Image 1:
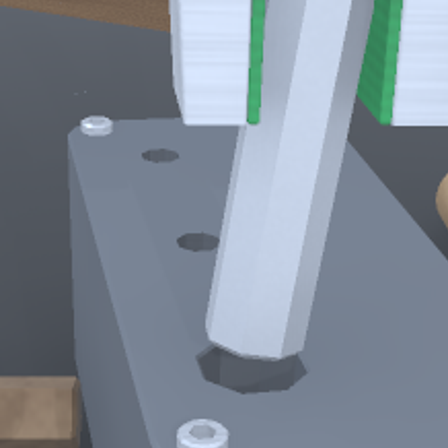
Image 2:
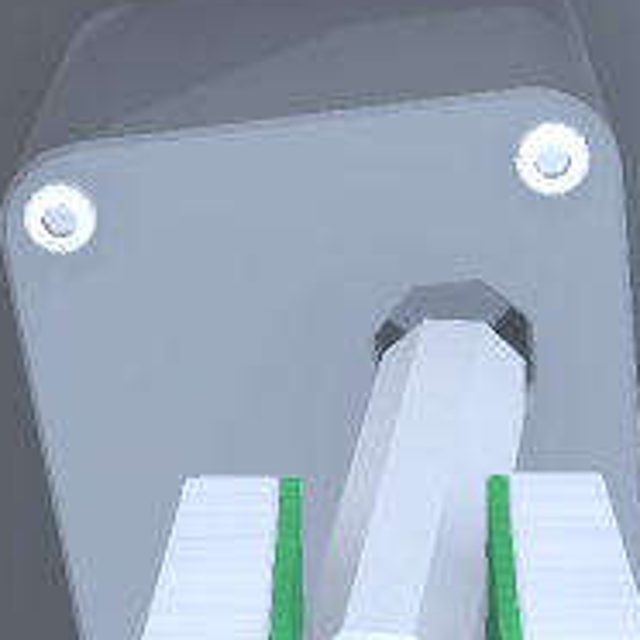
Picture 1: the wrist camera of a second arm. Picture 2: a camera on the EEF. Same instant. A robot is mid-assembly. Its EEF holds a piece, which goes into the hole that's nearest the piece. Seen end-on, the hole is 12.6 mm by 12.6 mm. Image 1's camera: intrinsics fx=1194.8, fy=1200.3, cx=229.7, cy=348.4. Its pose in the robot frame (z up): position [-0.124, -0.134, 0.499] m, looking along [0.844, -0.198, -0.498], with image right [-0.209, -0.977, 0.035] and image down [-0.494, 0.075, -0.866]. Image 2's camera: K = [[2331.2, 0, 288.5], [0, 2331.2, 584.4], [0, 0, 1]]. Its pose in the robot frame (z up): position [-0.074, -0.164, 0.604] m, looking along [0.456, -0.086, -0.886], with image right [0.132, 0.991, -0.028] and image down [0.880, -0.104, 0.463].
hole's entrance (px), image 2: (453, 358)
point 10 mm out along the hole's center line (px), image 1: (256, 290)
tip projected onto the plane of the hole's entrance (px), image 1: (251, 360)

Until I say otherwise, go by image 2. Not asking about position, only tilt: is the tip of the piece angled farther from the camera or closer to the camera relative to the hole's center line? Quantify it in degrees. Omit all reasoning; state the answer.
7 degrees closer

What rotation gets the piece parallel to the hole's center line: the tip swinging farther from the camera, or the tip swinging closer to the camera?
farther
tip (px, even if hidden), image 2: (455, 378)
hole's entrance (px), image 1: (252, 363)
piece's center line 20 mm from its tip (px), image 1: (282, 185)
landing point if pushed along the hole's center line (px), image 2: (454, 366)
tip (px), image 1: (252, 343)
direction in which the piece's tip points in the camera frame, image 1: [-0.17, 0.92, 0.36]

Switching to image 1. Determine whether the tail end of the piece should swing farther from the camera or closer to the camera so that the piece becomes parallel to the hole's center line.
closer

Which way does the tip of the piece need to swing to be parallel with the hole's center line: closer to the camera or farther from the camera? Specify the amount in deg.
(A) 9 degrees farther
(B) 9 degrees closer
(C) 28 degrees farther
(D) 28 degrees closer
A
